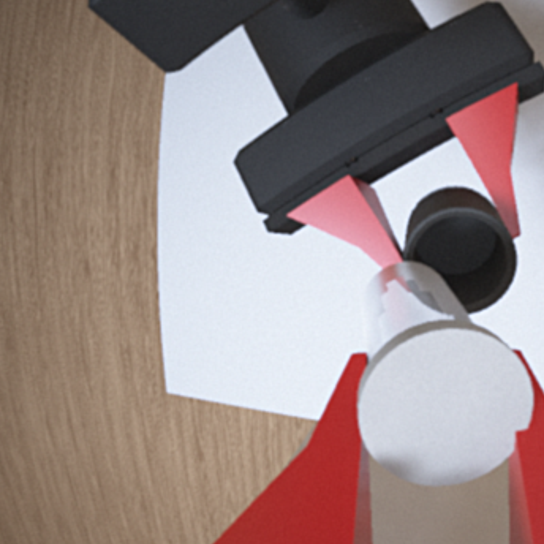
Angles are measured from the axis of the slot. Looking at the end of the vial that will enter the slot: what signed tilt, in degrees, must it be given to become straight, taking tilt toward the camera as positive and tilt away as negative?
7°

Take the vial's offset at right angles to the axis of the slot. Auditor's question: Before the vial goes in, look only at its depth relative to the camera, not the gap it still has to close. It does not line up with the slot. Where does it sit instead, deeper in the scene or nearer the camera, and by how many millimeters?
Deeper in the scene, 10.6 mm

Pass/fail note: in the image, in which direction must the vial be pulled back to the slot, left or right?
Right

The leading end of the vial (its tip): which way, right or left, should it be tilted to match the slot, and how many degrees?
Right, 8°
